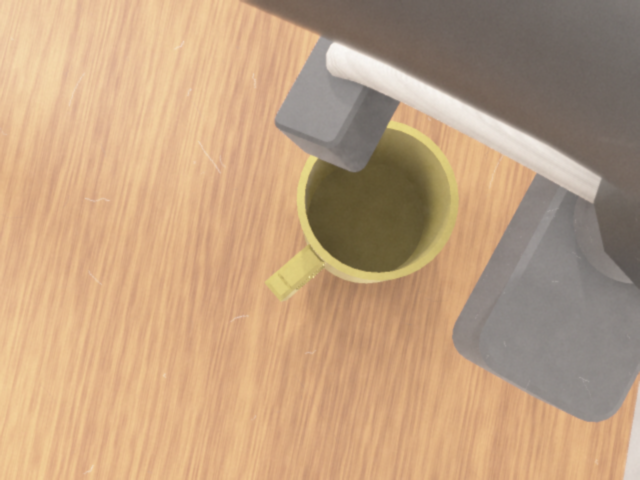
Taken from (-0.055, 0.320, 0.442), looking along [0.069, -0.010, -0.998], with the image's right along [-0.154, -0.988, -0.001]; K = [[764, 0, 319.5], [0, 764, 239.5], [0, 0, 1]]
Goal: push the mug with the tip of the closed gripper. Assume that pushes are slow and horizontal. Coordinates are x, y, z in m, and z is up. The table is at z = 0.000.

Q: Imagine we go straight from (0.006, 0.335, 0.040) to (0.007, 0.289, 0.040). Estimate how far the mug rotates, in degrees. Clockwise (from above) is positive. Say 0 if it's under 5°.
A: 35
